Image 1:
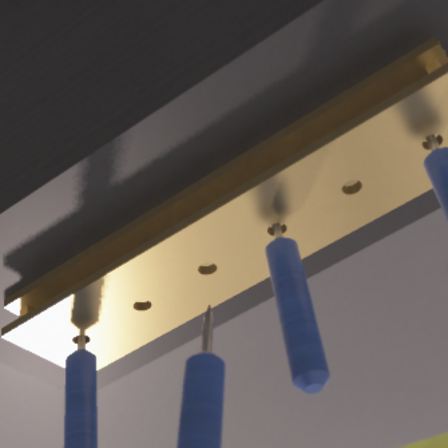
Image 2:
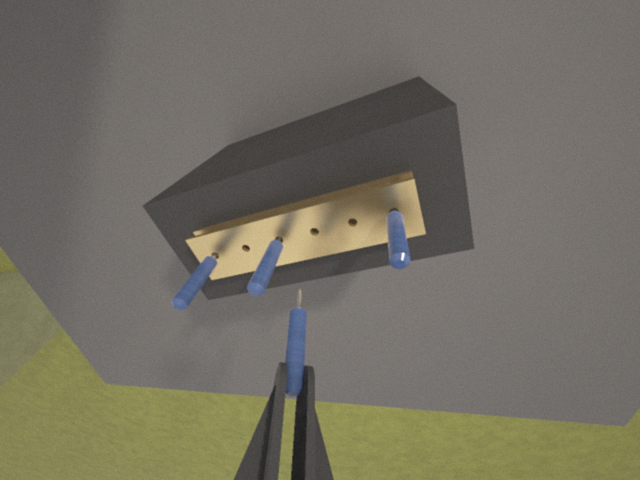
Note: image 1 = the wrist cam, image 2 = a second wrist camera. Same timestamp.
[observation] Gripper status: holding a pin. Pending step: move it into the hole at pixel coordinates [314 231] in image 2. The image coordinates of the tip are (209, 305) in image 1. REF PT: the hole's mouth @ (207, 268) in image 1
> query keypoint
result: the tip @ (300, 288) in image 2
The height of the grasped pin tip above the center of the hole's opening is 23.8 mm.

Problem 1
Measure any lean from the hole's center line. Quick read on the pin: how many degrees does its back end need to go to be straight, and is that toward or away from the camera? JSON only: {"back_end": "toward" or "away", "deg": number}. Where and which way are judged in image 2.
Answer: {"back_end": "toward", "deg": 5}
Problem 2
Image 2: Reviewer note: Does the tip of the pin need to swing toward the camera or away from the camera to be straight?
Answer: The tip needs to swing 5° away from the camera.
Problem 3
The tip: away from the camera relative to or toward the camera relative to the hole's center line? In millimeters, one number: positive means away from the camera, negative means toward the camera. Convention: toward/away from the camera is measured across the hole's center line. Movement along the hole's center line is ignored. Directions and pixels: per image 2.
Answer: +18.9
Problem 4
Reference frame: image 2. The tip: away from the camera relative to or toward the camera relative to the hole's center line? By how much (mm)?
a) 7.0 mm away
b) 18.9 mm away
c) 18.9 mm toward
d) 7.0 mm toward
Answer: b
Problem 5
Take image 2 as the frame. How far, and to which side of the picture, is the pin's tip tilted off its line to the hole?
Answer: 9° to the left
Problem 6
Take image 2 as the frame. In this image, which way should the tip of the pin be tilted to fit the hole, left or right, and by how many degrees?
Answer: Right, 9 degrees
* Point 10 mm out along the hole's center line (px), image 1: (212, 302)
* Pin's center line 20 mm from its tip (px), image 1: (203, 390)
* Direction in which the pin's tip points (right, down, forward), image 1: [0.00, -0.65, 0.76]
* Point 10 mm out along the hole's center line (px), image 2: (311, 242)
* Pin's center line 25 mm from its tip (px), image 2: (296, 333)
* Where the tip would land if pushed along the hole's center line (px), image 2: (308, 260)
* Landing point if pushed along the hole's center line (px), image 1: (197, 218)
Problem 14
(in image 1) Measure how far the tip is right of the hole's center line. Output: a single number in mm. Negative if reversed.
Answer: -0.6
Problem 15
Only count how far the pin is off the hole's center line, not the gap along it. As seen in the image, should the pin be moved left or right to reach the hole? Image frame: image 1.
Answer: Right
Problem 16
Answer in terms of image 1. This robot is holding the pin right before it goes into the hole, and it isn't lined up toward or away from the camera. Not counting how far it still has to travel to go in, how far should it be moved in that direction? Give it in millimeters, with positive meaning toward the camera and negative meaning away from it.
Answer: -18.9 mm
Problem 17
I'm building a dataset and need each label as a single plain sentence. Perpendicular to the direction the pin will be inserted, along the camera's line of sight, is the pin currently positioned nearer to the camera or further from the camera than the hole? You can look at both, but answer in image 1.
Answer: It is positioned nearer to the camera.
